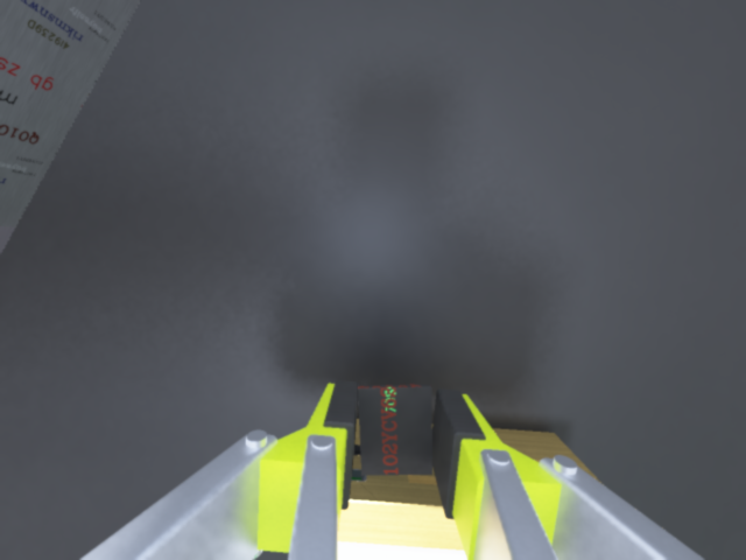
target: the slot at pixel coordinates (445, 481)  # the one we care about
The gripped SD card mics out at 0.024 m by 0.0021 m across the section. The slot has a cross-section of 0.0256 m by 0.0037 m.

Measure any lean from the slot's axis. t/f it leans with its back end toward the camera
true

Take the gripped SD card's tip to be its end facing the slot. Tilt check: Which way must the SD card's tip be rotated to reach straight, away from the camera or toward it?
The tip must be rotated 4° toward the camera.

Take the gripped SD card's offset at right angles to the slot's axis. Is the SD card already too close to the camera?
Yes

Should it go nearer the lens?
No

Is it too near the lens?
Yes

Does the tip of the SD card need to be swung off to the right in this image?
No.

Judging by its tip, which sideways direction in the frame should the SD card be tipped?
Left

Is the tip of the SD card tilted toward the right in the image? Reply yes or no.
yes

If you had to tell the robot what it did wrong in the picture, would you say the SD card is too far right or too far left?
I'd say it's too far left.
